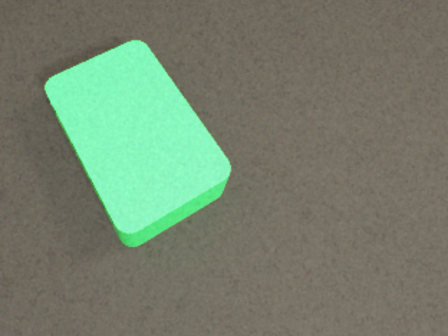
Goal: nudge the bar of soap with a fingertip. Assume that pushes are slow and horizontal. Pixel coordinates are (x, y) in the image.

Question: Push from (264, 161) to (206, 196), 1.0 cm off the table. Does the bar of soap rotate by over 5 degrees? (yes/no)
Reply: yes
